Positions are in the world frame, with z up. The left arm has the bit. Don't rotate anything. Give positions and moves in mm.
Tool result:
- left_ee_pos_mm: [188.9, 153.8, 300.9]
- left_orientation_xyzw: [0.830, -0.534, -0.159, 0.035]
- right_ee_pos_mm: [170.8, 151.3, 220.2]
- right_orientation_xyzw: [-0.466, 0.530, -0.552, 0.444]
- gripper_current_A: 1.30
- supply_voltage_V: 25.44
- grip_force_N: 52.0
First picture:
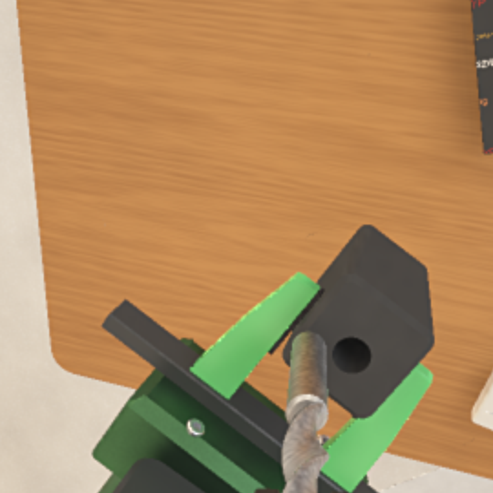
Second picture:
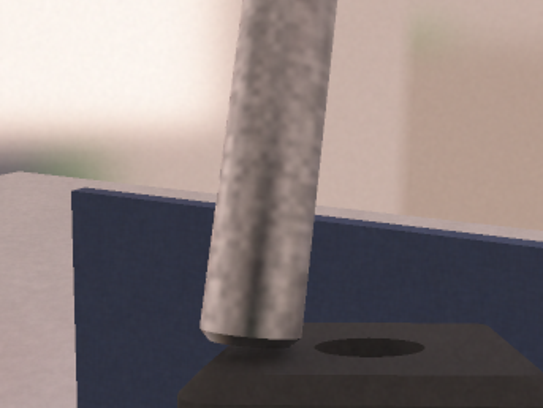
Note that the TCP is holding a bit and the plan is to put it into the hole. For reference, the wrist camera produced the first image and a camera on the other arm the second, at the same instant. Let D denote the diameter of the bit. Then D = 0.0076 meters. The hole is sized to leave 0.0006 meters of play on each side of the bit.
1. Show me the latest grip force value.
52.0 N
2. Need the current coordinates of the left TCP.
[188.9, 153.8, 300.9]
